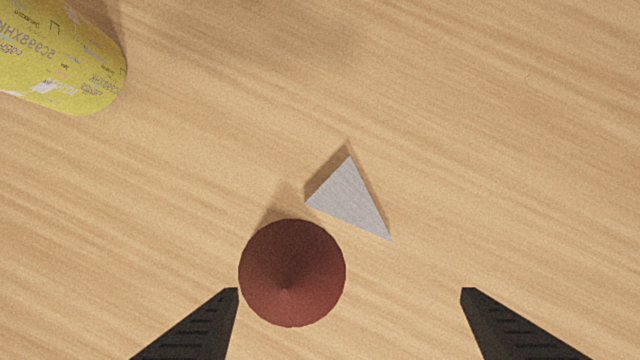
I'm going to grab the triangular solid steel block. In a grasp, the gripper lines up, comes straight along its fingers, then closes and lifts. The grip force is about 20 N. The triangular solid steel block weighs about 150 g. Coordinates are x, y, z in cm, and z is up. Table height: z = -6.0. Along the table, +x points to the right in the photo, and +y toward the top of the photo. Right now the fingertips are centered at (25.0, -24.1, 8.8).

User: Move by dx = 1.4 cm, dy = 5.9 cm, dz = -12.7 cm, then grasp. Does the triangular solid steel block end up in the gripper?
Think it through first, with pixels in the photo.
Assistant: Open fingertips: (300, 162) and (410, 162)
Their height above the table: 2.0 cm
Way in: clear.
Between the pads: nothing. They close 0.7 cm short of it.
Answer: No.

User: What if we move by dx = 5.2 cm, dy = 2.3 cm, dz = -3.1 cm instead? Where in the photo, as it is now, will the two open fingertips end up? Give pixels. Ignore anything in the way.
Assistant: (378, 223) and (555, 223)

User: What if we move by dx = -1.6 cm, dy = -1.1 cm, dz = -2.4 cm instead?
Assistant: (211, 309) and (398, 308)

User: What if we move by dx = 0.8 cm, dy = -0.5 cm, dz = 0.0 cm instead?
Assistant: (261, 310) and (483, 310)

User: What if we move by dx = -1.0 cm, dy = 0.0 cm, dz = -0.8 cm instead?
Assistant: (215, 289) and (423, 289)
